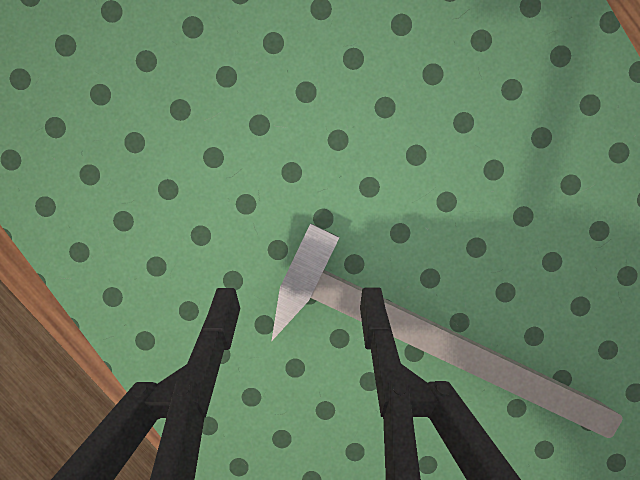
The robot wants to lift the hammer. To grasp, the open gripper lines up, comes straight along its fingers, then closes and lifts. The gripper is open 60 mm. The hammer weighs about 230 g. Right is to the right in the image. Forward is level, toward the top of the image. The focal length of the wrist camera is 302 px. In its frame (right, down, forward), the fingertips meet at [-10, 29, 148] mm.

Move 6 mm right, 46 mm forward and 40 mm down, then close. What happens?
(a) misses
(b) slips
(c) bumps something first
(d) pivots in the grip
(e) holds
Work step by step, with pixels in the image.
Open fingertips: [263, 206] and [361, 206]
Their height above the table: 23 mm
Way in: clear.
Between the pads: nothing. They close 5 mm to the side of it.
Answer: a
